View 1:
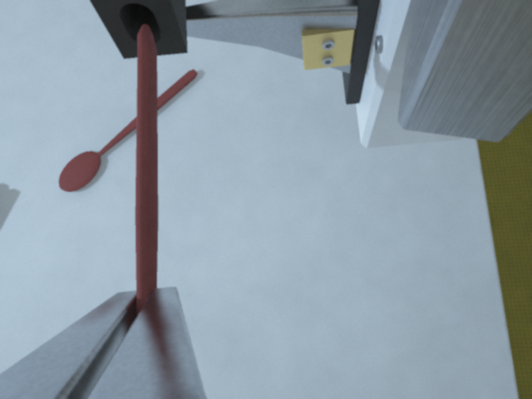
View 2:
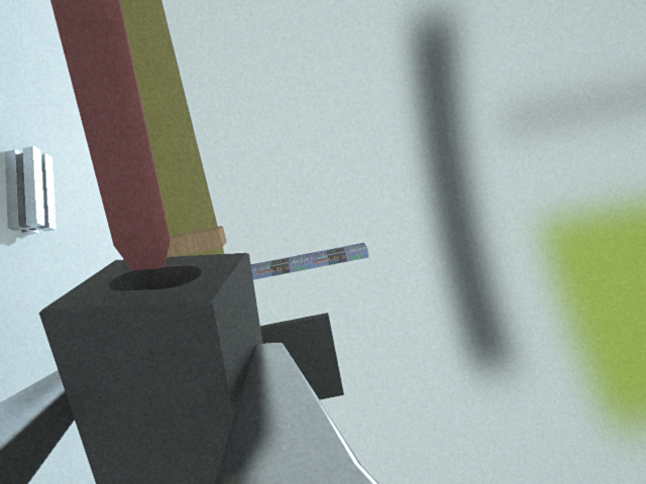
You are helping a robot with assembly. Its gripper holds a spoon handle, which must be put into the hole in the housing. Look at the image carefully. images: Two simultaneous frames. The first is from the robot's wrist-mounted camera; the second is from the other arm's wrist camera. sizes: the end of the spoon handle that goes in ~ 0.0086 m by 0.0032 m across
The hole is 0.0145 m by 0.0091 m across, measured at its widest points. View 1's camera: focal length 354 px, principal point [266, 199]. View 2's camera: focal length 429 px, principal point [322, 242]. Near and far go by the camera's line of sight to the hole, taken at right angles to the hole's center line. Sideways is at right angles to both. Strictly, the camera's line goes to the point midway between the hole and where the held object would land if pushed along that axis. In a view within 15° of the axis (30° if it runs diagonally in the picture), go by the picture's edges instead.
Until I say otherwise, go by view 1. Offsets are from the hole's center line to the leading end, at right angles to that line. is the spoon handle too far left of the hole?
no
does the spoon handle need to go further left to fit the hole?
yes
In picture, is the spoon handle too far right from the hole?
Yes
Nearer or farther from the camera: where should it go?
farther
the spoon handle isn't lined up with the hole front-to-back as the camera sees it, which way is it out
forward, toward the camera
